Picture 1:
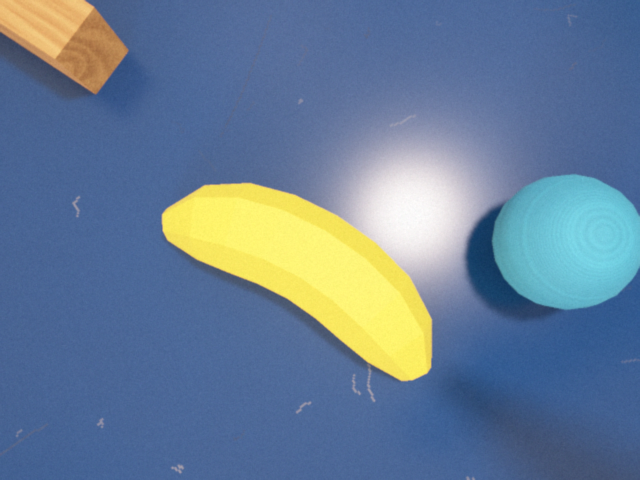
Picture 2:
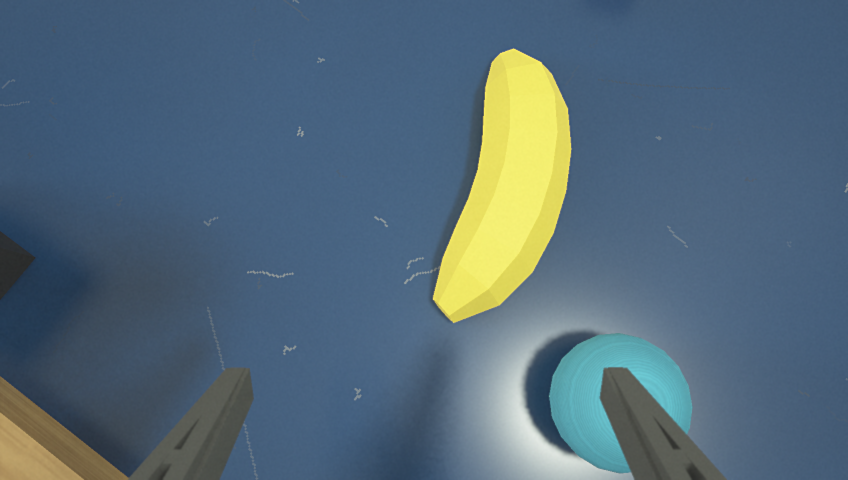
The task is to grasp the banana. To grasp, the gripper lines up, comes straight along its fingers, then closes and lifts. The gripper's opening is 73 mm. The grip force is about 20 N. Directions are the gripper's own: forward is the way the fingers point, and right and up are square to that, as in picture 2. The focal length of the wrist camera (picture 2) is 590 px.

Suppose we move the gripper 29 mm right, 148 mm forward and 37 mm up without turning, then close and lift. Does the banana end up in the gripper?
Yes

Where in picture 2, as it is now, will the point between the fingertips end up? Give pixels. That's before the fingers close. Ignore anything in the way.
(495, 91)

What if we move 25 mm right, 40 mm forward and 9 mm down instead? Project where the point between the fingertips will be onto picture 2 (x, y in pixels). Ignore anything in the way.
(517, 323)
